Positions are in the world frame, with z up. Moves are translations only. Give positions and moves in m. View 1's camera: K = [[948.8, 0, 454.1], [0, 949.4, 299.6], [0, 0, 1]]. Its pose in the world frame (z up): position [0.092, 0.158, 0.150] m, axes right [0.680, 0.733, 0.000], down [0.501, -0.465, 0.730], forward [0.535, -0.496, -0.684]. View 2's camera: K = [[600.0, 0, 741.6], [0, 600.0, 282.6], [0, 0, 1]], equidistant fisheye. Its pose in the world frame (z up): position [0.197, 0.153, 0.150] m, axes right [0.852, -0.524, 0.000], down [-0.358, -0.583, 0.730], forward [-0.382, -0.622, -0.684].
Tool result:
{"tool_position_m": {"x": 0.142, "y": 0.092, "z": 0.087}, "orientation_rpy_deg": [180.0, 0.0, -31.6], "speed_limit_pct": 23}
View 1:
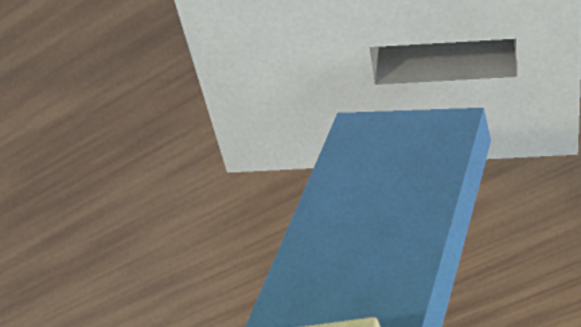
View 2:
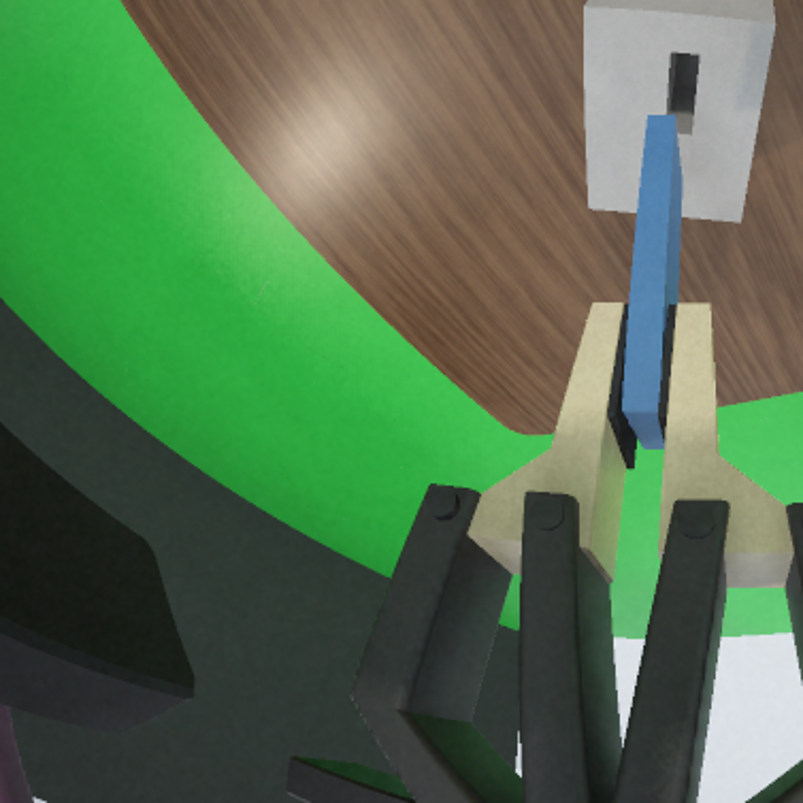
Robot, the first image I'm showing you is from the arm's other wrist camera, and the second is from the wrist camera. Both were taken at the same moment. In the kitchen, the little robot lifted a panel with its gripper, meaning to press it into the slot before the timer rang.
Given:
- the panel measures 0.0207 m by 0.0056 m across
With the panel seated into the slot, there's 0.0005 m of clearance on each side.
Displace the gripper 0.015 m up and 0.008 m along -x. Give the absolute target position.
{"x": 0.134, "y": 0.092, "z": 0.102}
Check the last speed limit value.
23%
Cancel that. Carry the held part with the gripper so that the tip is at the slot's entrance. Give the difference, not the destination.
{"x": 0.004, "y": 0.002, "z": -0.018}
